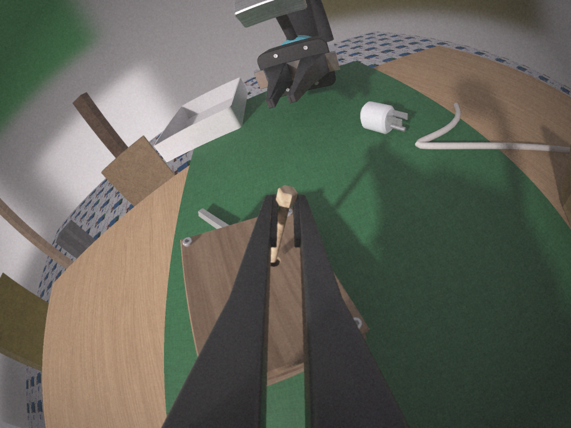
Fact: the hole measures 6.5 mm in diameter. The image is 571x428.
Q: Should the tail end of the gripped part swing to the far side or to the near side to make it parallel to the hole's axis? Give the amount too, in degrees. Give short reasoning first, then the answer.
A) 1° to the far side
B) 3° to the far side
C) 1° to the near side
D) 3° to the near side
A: Tip at [272, 259]
30 mm back along its center line: [281, 217]
If it were straight, that would be at [267, 220]
The difference has a component of 2.2 px to the far side
At about 1.53 px/mm, that's 2.2 / 1.53 = 1.4 mm
Its tail end leans asin(1.4 / 30) = 3° that way, so its tip points to the near side
Final answer: D

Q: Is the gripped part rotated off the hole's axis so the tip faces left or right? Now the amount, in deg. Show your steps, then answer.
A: Tip at [272, 259]
30 mm back along its center line: [281, 217]
If it were straight, that would be at [267, 220]
The difference has a component of 15.1 px right
At about 2.19 px/mm, that's 15.1 / 2.19 = 6.9 mm
Its tail end leans asin(6.9 / 30) = 13° that way, so its tip points left
Final answer: left, 13°
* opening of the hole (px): [274, 261]
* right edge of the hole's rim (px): [279, 260]
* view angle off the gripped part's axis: 41°
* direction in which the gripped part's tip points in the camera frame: [-0.18, 0.78, 0.60]
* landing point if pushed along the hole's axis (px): [272, 261]
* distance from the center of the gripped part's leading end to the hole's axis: 0.8 mm
